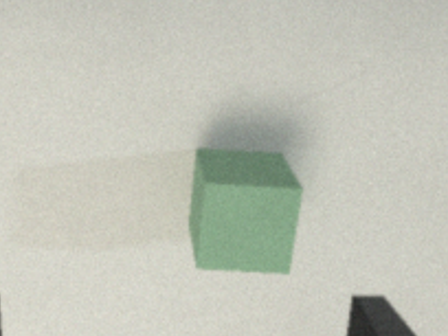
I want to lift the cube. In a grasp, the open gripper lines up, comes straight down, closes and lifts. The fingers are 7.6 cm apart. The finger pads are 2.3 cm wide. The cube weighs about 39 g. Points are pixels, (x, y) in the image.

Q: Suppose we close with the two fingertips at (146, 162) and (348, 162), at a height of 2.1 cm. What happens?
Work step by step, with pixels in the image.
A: Way in: clear.
The fingers overlap it by 1.4 cm from their tips.
Width at the pads: 3.5 cm
Once gripped, the pads press on it head-on.
Weight: about 39 g
Center of mass: (240, 208), 1.5 cm horizontally from the middle of where it's gripped
The pads can hold that.
Answer: It's held firmly, and lifts cleanly.
